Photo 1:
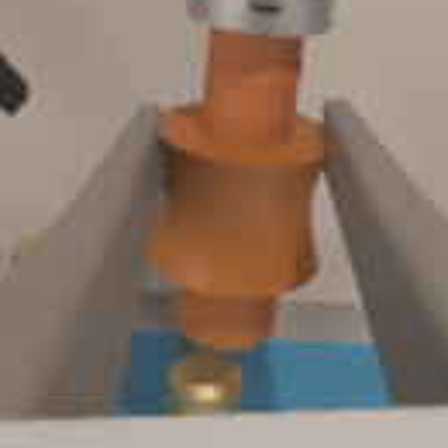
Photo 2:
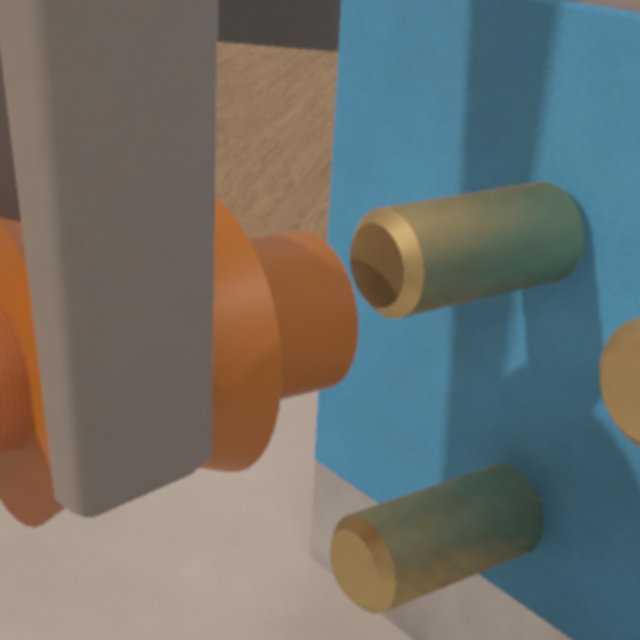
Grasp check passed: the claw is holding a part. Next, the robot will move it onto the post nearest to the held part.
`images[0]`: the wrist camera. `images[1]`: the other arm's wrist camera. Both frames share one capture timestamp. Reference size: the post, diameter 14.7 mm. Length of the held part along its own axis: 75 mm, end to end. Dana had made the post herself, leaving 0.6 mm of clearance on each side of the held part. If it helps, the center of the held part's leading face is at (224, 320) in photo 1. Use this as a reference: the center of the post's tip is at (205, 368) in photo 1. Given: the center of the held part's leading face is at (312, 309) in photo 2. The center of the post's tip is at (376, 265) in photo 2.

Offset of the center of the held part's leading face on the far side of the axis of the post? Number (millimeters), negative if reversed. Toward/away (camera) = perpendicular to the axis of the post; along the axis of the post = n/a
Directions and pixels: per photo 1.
6
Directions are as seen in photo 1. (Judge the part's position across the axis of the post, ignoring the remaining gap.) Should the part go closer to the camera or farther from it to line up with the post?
Closer
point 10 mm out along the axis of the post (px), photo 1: (208, 325)
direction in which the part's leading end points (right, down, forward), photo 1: [-0.10, 0.97, 0.24]
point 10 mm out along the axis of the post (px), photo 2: (314, 278)
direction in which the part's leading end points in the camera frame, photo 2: [0.83, -0.16, 0.53]
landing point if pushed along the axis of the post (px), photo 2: (357, 300)
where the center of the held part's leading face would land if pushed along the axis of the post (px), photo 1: (222, 352)
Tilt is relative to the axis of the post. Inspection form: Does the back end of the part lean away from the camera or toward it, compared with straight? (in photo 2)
The back end leans 2° away from the camera.
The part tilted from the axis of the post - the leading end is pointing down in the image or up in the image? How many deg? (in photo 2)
1 deg down
